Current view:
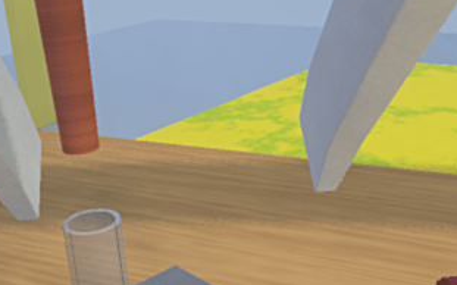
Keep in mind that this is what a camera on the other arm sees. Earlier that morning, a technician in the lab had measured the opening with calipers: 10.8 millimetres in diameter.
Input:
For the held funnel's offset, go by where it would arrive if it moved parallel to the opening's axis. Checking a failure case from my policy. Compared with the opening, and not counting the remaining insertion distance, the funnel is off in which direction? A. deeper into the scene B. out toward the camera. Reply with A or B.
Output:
B
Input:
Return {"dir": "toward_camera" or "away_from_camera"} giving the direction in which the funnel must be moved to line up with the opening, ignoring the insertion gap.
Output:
{"dir": "away_from_camera"}
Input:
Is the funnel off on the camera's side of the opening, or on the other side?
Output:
the camera's side
